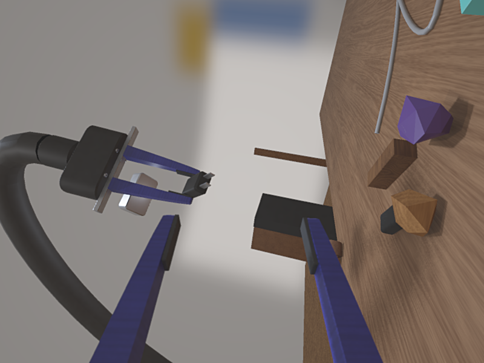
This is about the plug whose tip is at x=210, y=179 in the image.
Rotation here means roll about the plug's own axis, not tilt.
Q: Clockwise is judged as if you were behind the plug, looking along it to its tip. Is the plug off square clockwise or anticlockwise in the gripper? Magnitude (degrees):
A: anticlockwise, 4 degrees
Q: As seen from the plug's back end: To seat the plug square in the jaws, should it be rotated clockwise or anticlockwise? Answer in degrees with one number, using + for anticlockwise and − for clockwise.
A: -4
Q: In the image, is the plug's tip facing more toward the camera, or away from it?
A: toward
